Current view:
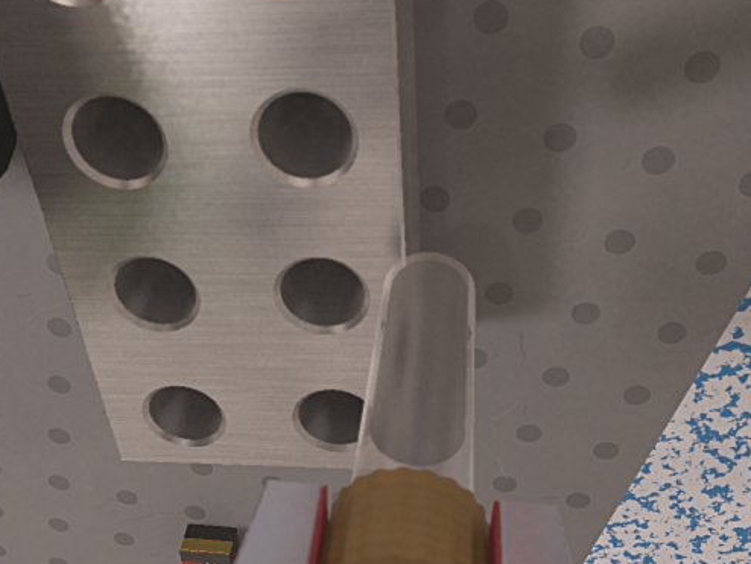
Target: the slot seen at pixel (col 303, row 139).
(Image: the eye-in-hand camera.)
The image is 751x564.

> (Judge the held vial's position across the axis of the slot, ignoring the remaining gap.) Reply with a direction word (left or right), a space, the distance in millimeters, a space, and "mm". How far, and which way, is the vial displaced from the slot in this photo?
right 29 mm

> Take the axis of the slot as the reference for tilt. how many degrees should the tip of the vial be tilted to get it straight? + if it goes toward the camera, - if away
+3°

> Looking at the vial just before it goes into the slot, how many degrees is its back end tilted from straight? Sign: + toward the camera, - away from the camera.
+3°

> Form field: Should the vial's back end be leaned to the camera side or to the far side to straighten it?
The back end should be leaned 3° to the far side.

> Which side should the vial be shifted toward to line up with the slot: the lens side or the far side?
the lens side

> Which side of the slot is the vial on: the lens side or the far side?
the far side
